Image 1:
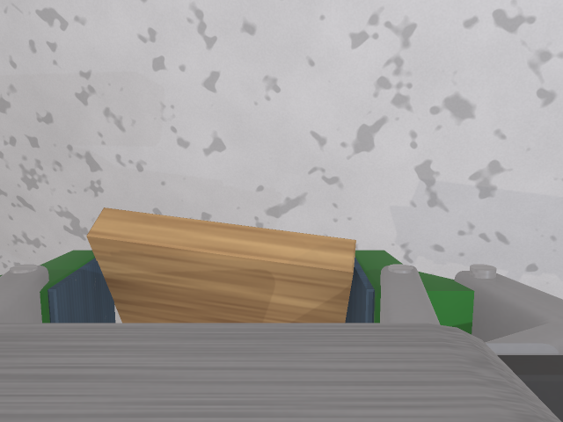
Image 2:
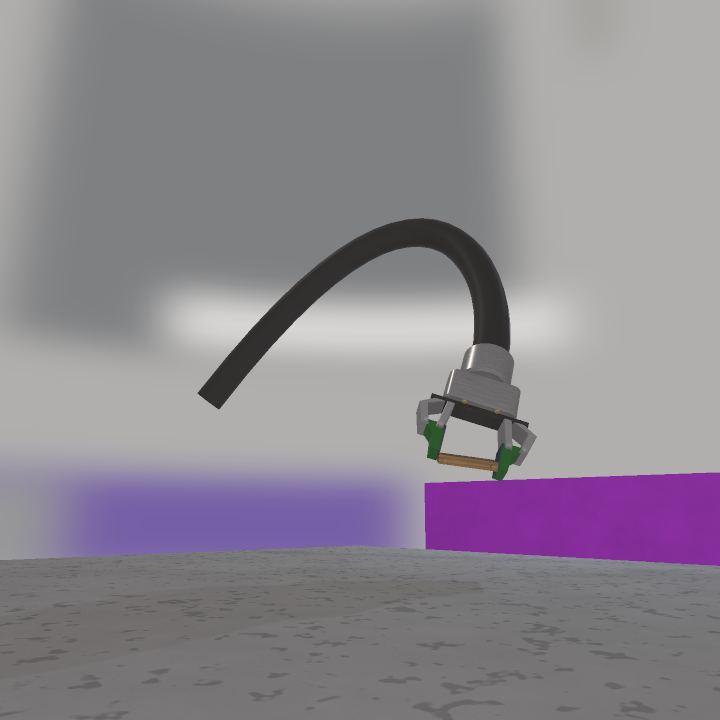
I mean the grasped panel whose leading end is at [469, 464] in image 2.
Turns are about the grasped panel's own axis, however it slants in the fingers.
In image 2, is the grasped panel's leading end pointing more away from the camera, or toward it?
Toward

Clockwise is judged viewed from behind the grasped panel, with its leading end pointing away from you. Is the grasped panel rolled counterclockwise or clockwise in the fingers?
Clockwise

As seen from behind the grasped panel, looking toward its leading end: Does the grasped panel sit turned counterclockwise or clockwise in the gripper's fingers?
Clockwise

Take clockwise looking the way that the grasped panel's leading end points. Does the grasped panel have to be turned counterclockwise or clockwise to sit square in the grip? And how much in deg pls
Counterclockwise, 10°

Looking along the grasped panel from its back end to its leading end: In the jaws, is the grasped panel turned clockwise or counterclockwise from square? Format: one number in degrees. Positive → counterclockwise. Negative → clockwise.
-10
